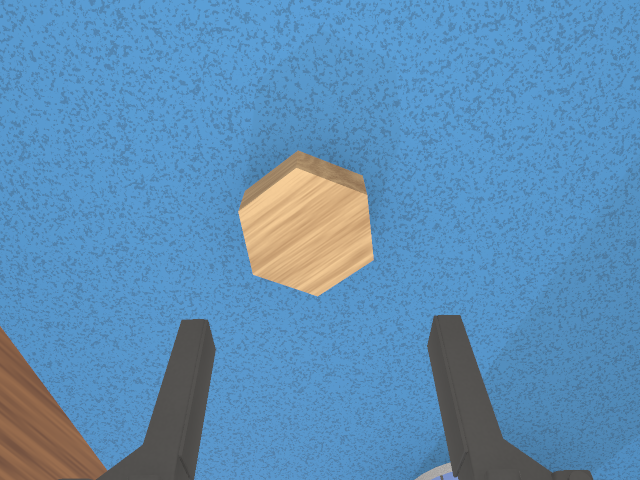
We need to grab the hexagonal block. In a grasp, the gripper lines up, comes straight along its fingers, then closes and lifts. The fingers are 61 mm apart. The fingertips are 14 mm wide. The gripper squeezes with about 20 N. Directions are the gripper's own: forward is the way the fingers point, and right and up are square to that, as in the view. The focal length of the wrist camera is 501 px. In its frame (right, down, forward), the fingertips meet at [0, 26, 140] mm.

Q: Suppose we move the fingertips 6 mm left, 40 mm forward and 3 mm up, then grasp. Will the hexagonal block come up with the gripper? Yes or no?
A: Yes

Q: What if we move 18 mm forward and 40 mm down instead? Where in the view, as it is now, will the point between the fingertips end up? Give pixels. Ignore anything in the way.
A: [321, 358]

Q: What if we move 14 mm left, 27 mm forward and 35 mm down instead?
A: [282, 331]
